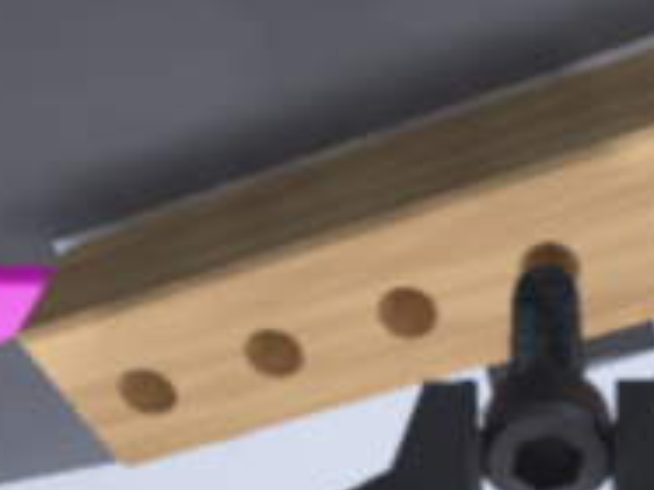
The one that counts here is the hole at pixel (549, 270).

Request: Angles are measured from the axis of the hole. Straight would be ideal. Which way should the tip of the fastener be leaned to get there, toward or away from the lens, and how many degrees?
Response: Toward the lens, 5°
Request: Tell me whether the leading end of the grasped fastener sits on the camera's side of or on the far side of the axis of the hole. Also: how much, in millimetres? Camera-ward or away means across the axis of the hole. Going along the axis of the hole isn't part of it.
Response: Camera's side, 12.7 mm
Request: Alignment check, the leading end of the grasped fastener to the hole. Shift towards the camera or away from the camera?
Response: Away
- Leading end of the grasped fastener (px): (545, 294)
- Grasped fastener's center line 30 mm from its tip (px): (547, 449)
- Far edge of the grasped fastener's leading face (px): (546, 324)
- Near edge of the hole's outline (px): (548, 241)
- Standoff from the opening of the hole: 25.7 mm
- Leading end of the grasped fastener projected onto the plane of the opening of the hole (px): (544, 184)
